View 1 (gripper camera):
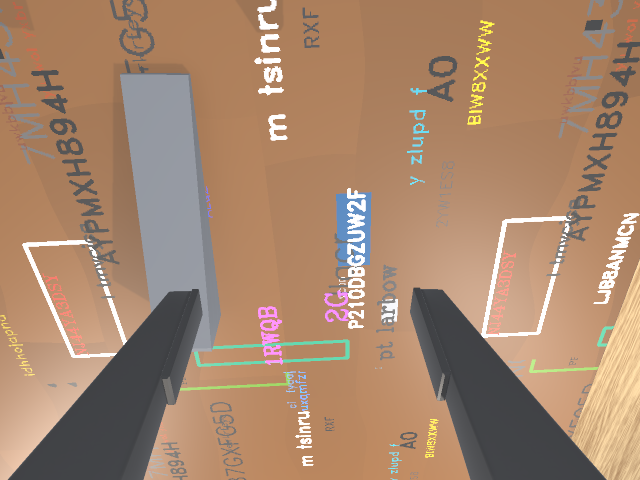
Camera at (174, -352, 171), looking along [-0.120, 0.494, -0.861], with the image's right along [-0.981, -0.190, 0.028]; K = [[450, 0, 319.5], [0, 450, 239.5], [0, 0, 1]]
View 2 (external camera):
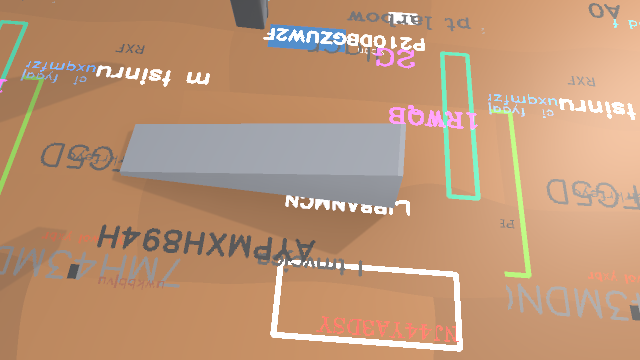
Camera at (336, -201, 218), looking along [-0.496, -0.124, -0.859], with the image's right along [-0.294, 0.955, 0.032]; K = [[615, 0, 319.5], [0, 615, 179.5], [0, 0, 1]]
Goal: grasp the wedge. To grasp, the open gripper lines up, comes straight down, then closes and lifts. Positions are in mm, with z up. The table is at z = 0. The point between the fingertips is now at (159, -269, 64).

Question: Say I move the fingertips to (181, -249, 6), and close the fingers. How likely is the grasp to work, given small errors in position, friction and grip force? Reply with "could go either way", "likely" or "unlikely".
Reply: unlikely

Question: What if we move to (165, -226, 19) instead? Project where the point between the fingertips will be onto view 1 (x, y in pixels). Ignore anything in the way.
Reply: (277, 311)

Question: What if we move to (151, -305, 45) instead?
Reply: (355, 169)

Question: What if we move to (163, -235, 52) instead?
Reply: (279, 351)
